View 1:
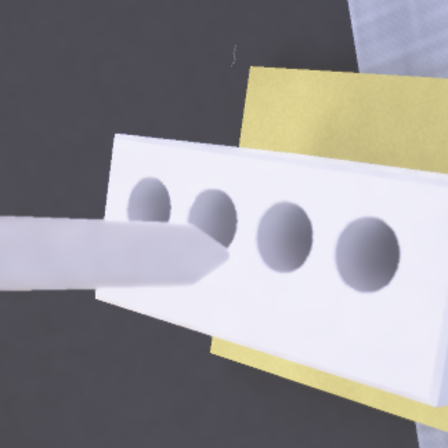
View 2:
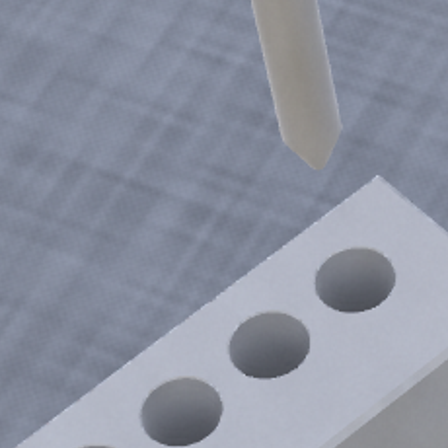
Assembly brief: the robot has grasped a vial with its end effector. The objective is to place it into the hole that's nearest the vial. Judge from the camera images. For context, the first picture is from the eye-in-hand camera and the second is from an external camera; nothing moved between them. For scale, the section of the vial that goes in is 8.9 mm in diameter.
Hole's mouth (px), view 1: (365, 254)
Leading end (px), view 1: (223, 255)
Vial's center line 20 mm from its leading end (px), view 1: (122, 254)
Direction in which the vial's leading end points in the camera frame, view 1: [0.74, -0.01, 0.68]
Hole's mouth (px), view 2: (354, 279)
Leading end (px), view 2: (318, 164)
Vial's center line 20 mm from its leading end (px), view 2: (299, 75)
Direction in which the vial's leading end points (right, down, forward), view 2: [0.10, 0.57, 0.81]
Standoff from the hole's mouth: 31.4 mm
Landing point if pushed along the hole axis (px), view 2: (345, 291)
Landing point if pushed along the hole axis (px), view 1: (351, 256)

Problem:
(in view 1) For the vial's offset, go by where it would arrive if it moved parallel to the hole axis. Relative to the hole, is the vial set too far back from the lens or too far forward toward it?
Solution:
Too far back from the lens, 2.8 mm.

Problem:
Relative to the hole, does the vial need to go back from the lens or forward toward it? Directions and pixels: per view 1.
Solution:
Forward toward the lens, 2.8 mm.

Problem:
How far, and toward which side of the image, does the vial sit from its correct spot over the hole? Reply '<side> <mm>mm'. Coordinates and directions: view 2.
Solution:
left 1.9mm
